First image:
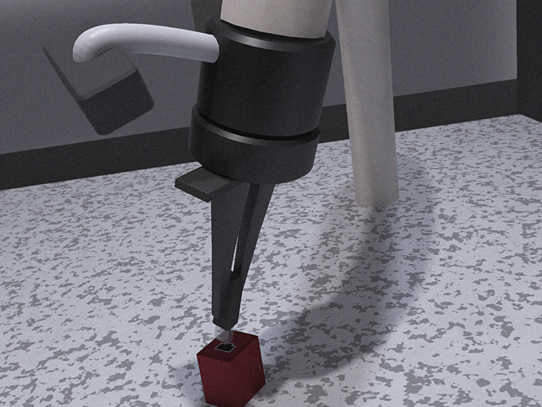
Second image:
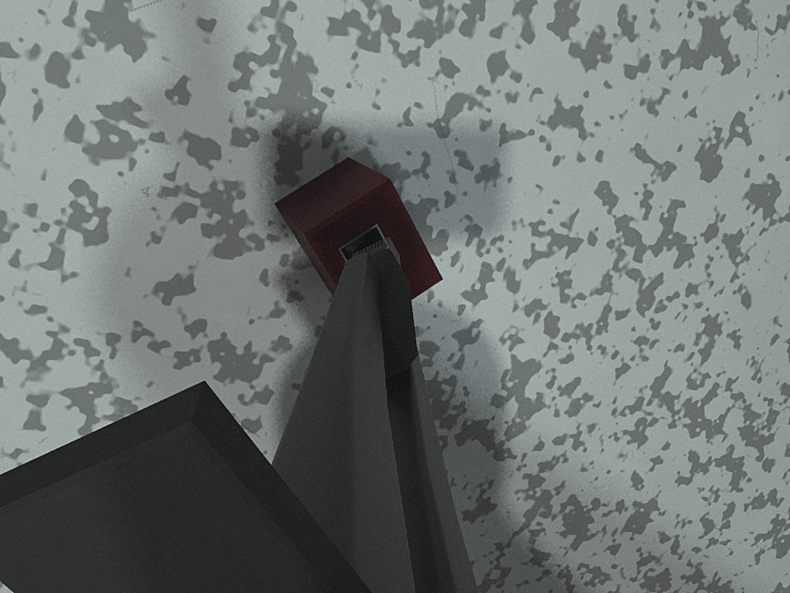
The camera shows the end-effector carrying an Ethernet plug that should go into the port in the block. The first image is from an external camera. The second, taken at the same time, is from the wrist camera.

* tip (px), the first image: (223, 338)
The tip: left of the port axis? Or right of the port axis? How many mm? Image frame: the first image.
left, 0.2 mm
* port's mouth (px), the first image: (225, 347)
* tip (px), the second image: (376, 254)
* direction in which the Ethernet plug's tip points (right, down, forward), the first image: [-0.14, 0.85, 0.50]
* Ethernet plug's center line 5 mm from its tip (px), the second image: (376, 261)
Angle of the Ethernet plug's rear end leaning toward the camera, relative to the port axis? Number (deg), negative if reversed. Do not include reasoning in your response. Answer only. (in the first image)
14.6
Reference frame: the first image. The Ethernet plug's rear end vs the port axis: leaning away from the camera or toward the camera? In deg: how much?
toward, 14.6°
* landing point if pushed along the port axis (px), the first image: (224, 346)
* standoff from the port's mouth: 6.6 mm
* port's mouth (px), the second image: (364, 248)
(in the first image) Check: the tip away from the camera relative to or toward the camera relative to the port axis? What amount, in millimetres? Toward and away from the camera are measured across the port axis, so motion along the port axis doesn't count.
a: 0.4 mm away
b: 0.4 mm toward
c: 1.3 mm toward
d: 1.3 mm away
d
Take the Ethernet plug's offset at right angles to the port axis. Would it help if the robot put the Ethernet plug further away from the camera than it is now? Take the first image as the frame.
No
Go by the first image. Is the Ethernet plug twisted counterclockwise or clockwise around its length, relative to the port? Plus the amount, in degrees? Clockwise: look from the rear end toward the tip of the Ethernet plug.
counterclockwise, 0.4°
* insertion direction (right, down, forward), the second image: [-0.35, -0.32, 0.88]
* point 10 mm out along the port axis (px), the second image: (375, 257)
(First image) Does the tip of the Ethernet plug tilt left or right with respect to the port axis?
left
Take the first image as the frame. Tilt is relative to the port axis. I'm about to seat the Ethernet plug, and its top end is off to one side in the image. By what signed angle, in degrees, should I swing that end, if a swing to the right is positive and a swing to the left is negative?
-13.2°
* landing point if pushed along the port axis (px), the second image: (368, 248)
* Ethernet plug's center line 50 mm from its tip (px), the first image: (230, 283)
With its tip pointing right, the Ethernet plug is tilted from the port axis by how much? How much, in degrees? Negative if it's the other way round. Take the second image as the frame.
17.9
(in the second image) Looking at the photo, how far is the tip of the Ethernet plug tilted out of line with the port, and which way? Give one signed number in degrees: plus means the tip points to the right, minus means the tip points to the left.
17.9°
